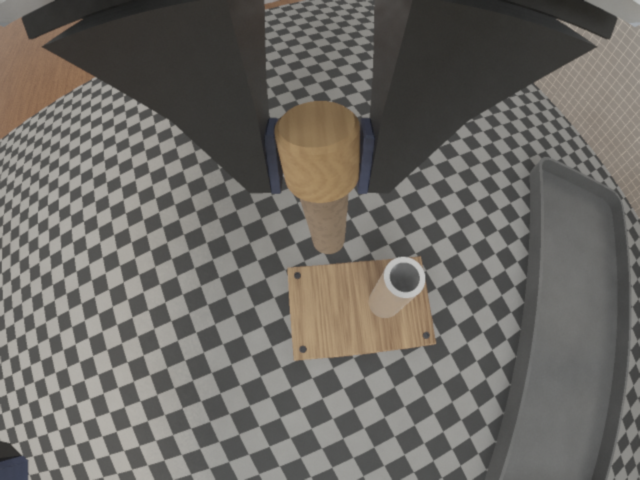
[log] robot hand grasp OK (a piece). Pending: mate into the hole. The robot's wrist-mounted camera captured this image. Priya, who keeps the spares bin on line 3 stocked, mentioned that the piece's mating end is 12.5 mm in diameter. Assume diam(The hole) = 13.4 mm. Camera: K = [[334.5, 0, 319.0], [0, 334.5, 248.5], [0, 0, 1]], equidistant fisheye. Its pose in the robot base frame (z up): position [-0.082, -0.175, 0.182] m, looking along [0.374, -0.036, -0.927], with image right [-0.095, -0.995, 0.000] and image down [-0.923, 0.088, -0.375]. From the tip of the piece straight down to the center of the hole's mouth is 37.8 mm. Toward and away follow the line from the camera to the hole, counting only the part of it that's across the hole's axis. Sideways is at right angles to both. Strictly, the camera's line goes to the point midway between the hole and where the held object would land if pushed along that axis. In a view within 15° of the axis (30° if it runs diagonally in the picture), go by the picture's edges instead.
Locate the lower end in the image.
[328, 240]
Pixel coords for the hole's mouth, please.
[404, 277]
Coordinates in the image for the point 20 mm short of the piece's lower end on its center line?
[324, 200]
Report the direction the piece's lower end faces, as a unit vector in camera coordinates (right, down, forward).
[0.08, 0.50, 0.86]
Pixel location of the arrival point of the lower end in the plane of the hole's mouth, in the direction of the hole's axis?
[326, 276]
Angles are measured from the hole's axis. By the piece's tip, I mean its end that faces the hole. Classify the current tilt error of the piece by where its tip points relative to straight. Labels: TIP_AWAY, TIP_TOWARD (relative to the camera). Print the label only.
TIP_TOWARD
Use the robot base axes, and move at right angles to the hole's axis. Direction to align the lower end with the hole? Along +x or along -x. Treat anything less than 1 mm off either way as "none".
-x
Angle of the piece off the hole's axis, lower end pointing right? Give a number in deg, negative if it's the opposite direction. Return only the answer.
7.4
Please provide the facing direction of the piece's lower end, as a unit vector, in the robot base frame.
[-0.15, -0.06, -0.99]
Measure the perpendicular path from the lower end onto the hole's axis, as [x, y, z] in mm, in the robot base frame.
[-3.6, -33.1, 0.0]
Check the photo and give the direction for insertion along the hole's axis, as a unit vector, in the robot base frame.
[0.00, 0.00, -1.00]
